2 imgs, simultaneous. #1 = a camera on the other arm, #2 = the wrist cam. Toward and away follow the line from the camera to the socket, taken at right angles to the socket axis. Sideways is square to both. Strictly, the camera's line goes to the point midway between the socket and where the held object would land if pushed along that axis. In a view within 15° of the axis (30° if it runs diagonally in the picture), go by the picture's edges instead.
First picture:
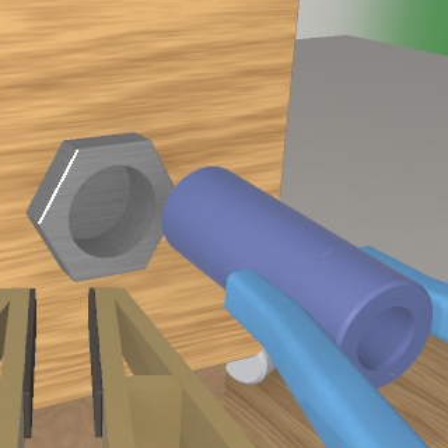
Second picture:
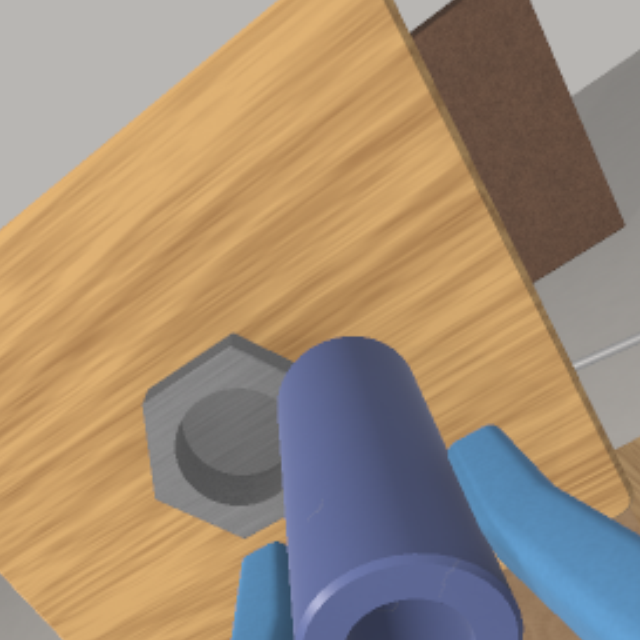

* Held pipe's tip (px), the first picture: (203, 211)
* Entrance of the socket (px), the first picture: (113, 212)
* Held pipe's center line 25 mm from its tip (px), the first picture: (255, 247)
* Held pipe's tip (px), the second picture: (346, 403)
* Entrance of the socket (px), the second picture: (238, 449)
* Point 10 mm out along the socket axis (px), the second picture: (236, 469)
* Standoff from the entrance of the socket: 7.0 mm
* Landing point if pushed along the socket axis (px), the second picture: (344, 391)
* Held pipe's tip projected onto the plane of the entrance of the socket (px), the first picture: (190, 203)
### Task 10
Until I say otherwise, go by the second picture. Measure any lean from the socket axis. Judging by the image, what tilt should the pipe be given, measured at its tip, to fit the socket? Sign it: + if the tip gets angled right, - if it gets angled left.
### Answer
2°
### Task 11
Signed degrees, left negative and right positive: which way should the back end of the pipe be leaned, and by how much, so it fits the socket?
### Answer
-2°
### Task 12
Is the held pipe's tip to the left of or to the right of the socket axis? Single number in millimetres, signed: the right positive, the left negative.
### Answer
22.8
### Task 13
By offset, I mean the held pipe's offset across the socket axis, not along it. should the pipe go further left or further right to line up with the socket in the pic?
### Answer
further left
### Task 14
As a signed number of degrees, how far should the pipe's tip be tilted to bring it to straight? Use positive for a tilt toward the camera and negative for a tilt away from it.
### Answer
-3°
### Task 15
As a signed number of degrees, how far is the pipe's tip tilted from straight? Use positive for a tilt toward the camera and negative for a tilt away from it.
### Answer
+3°
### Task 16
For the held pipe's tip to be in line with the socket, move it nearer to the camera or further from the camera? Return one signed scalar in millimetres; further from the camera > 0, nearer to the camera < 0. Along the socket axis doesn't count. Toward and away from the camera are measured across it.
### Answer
11.9
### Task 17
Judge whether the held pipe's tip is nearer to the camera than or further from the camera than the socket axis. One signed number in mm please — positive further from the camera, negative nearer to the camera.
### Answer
-11.9
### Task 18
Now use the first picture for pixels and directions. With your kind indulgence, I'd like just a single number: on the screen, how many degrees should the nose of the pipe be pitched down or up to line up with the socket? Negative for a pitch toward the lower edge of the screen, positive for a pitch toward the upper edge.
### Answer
-3°
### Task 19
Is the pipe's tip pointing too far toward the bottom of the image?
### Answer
No
